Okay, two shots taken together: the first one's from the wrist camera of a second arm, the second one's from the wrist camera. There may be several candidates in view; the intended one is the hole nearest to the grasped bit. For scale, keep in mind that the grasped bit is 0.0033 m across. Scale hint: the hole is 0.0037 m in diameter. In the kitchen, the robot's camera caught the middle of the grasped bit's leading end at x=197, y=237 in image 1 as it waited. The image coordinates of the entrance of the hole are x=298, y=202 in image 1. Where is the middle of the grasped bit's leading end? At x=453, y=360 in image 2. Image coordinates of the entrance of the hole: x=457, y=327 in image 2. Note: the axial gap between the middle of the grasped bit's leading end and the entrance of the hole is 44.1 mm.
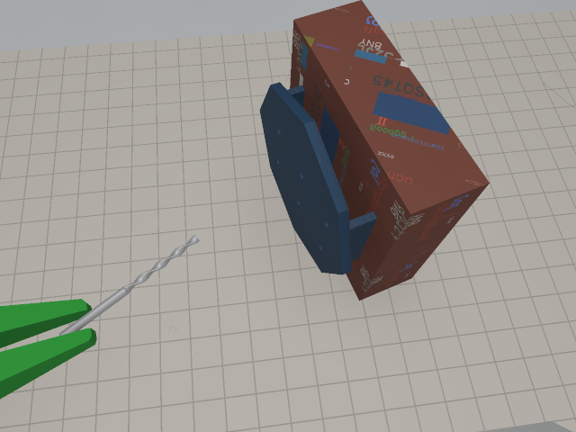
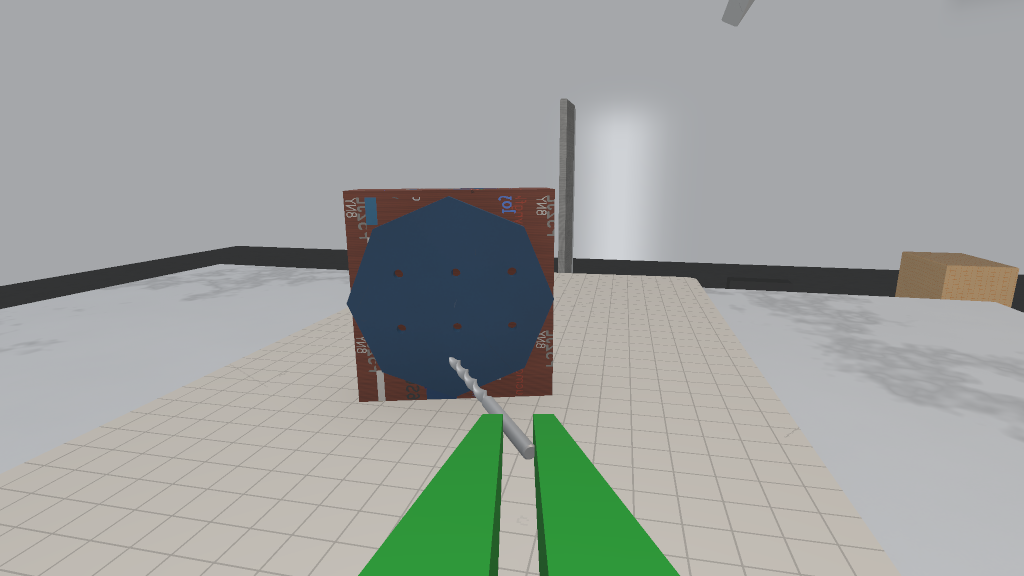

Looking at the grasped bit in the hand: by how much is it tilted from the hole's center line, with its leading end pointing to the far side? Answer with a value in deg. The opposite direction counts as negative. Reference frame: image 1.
+8

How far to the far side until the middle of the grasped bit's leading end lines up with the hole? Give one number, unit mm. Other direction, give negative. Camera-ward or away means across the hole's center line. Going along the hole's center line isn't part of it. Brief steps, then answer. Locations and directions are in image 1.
Image 1: leading end at x=197, y=237, hole at x=298, y=202
Image 2: leading end at x=453, y=360, hole at x=457, y=327
Let g be the gap along the axis, d the offset away from image 1's camera, and s the offset downward in image 1
s ≈ -0.6 mm
In image 1 it looks 42.3 mm out along the axis: 0.97 g + 0.23 d = 42.3
In image 2 it looks 10.2 mm out along the axis: 0.29 g + 0.92 d + 0.25 s = 10.2
Solving: g = 44.2 mm, d = -2.7 mm
Answer: +2.7

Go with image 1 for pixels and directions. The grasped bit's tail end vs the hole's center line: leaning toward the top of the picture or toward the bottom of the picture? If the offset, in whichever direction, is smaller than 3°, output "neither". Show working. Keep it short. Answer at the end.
Leading end at x=197, y=237
50 mm back along its center line: x=85, y=319
If it were straight, that would be at x=70, y=284
The difference has a component of 37.4 px toward the bottom of the picture
At about 2.71 px/mm, that's 37.4 / 2.71 = 13.8 mm
Its tail end leans asin(13.8 / 50) = 16° that way, so its leading end points toward the top of the picture
Answer: Down
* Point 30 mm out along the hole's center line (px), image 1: x=230, y=226
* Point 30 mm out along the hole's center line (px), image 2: x=453, y=353
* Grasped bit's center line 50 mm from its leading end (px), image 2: x=512, y=431
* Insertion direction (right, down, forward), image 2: [-0.06, -0.22, 0.97]
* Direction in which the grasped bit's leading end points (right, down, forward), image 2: [-0.37, -0.19, 0.91]
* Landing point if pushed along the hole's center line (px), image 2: x=458, y=320
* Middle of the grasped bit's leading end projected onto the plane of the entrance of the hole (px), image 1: x=299, y=200

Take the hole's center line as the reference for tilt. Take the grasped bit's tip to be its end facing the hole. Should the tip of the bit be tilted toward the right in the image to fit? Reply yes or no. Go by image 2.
yes

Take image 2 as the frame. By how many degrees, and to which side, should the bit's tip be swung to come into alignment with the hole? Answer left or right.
18 degrees, right

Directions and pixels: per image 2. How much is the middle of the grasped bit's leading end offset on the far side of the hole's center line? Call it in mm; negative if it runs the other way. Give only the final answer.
-2.9

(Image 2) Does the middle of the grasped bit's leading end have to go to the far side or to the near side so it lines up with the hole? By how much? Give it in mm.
Far side, 2.9 mm

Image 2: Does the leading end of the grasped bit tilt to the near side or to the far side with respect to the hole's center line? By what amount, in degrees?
Far side, 4°

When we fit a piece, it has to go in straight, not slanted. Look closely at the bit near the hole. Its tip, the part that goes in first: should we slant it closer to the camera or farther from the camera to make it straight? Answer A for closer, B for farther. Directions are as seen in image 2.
A
